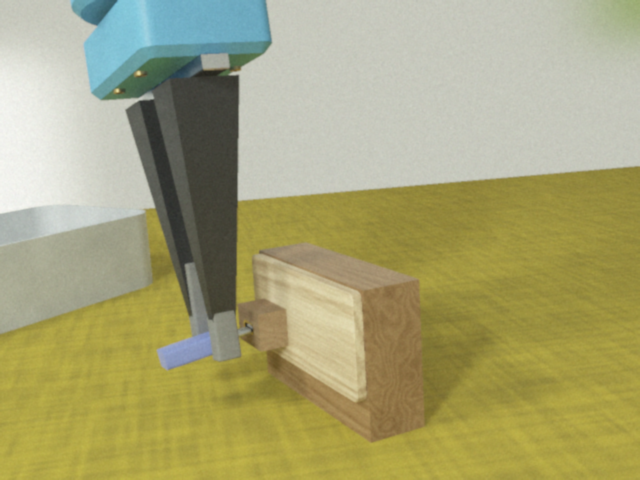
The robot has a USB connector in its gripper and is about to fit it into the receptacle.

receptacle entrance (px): [248, 327]
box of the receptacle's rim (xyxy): [244, 322, 253, 332]
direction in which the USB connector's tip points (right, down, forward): [0.89, -0.28, 0.36]
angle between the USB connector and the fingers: 98°

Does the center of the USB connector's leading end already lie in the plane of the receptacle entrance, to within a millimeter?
yes
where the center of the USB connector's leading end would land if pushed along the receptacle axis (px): [249, 329]

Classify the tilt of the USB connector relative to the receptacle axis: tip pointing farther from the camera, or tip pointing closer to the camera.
closer

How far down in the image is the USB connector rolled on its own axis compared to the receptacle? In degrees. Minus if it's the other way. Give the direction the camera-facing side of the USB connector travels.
-10

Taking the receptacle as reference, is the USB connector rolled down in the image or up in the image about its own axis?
up

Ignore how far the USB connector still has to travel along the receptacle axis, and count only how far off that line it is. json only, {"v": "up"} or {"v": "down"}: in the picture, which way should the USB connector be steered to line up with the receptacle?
{"v": "up"}

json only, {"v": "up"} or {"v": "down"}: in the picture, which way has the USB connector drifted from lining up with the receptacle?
{"v": "down"}
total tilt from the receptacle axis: 9°
